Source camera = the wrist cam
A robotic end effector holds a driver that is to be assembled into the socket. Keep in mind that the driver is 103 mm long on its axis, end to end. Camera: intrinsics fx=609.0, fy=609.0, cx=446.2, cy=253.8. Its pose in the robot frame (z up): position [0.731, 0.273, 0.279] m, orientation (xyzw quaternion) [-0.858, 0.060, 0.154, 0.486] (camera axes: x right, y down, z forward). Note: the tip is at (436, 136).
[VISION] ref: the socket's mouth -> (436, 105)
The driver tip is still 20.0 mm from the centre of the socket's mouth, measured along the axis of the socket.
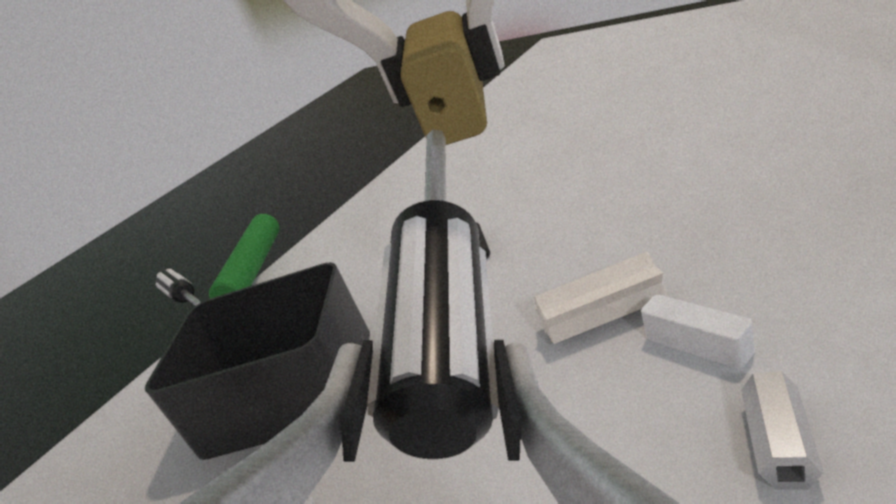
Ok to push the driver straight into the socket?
Yes. It's lined up and straight, so guide it straight in.
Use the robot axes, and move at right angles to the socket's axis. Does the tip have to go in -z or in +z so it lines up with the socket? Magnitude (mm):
0.1 mm +z
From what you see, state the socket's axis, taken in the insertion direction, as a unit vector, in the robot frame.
[0.00, 0.99, 0.17]
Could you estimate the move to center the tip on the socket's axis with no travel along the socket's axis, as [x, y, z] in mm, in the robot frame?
[0.0, 0.0, 0.1]
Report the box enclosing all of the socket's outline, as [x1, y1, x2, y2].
[427, 97, 445, 113]
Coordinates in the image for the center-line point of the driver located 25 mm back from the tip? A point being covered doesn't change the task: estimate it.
(435, 182)
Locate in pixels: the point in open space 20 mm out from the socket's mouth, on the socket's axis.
(435, 136)
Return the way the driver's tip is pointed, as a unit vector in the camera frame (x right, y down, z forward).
[-0.01, -0.65, 0.76]
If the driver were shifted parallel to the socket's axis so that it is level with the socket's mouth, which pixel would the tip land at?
(436, 106)
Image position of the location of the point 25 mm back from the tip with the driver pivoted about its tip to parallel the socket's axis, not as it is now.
(435, 182)
